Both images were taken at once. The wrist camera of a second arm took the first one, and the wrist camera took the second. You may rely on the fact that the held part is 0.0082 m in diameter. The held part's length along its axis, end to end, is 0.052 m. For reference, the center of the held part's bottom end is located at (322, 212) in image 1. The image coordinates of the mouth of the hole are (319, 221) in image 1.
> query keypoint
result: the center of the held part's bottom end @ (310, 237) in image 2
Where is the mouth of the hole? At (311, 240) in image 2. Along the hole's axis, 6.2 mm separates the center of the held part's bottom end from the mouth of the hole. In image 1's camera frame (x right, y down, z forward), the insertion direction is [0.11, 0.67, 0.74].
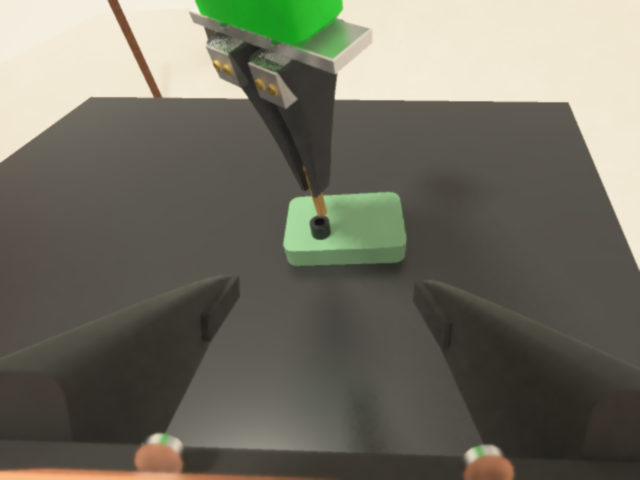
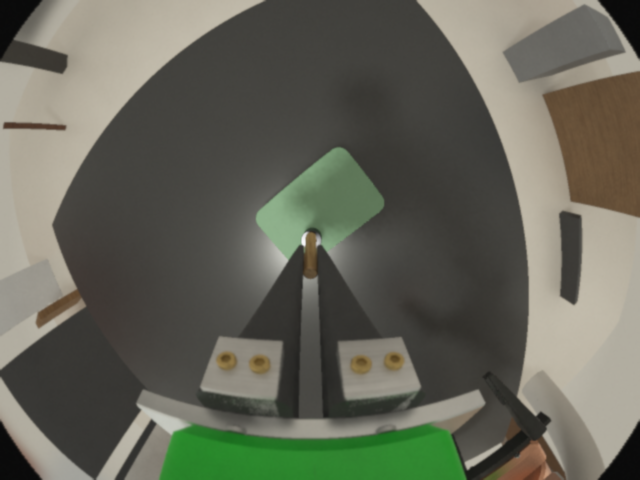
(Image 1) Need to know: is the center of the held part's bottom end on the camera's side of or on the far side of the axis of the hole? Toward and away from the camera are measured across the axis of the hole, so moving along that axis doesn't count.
Far side

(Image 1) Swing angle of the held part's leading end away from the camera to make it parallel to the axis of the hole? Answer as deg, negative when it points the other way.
-9.2

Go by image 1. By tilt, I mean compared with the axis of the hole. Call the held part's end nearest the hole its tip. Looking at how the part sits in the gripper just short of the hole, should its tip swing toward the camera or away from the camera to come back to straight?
Its tip should swing 9.2° toward the camera.

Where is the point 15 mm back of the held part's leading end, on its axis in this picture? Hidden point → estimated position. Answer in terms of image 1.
(318, 200)

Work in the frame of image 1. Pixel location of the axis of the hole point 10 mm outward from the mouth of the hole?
(317, 212)

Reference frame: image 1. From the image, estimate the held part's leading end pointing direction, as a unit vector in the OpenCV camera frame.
[0.17, 0.53, 0.83]

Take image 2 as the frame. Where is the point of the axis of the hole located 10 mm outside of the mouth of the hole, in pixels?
(310, 243)

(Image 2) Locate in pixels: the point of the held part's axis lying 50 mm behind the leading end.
(310, 272)

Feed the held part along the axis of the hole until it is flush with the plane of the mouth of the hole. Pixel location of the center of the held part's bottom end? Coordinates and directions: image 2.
(311, 235)

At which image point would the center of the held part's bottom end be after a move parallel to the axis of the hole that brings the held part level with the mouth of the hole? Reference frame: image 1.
(322, 218)
